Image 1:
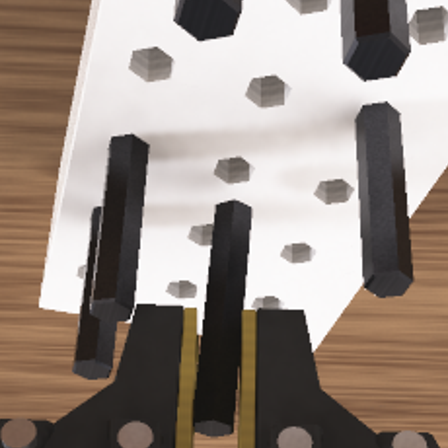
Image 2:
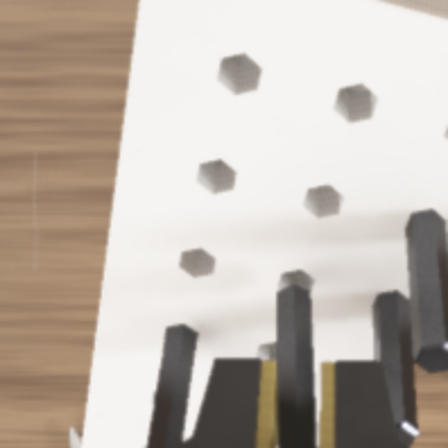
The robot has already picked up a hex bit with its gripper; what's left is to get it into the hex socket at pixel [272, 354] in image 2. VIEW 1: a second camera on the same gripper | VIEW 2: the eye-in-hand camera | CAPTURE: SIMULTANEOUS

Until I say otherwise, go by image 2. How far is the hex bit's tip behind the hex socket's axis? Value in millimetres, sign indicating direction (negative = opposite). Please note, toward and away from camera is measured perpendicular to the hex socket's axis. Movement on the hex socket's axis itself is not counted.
-20.6
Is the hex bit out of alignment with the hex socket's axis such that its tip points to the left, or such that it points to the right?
left
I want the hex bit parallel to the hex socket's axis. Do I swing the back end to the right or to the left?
left
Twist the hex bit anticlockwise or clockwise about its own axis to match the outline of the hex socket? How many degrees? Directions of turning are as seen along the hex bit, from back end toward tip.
14° clockwise
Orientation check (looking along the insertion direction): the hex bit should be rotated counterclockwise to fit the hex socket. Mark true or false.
False
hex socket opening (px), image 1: (268, 92)
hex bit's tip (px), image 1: (234, 210)
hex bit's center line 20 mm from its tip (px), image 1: (223, 314)
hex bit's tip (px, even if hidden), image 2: (293, 297)
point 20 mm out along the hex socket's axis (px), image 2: (267, 435)
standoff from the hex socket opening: 6.3 mm
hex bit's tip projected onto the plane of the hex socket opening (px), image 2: (294, 273)
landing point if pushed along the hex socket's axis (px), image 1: (235, 180)
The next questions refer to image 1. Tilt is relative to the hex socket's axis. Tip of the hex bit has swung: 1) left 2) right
2
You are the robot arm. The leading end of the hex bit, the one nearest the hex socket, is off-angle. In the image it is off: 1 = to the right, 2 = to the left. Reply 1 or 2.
1
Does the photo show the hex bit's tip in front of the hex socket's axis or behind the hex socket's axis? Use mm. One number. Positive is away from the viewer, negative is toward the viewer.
20.3
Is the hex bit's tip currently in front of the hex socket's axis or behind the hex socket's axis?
behind
